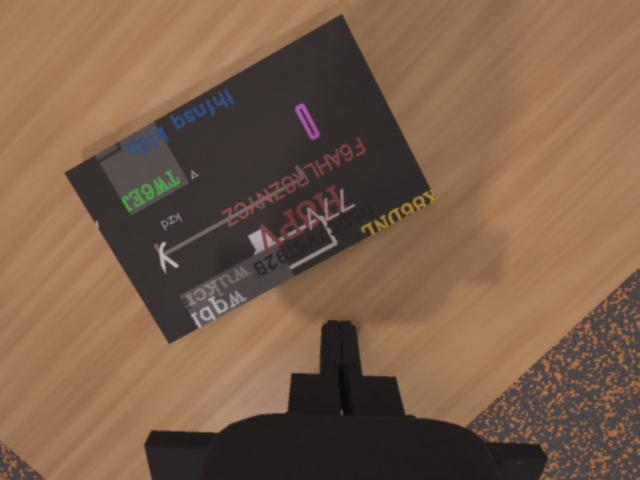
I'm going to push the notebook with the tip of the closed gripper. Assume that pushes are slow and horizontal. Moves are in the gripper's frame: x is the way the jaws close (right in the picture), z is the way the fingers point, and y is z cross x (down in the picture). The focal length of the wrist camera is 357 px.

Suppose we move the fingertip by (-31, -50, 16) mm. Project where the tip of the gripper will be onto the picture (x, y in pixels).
(275, 228)

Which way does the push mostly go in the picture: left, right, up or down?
up

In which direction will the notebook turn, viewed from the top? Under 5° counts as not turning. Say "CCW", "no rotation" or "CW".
no rotation

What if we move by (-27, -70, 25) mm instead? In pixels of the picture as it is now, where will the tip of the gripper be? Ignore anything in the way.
(286, 181)

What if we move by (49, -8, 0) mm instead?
(445, 333)
